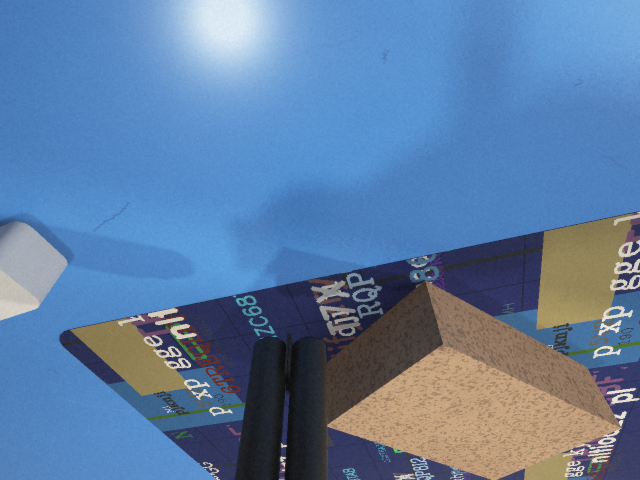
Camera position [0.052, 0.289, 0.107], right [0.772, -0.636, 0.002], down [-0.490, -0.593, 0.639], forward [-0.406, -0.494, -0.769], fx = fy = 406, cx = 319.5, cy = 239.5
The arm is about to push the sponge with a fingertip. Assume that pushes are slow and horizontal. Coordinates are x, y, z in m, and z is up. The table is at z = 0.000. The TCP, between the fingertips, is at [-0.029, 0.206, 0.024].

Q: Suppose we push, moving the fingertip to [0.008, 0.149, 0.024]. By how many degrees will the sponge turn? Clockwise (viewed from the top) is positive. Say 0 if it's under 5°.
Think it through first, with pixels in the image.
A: The push goes from [290, 345] to [469, 378].
In the image, it goes mostly right.
The center of mass is at [464, 394]. Projected to the push's height, it's at [471, 417].
The push's line passes above the center of mass.
Pushing right, above the center of mass, turns it clockwise.
Answer: 20
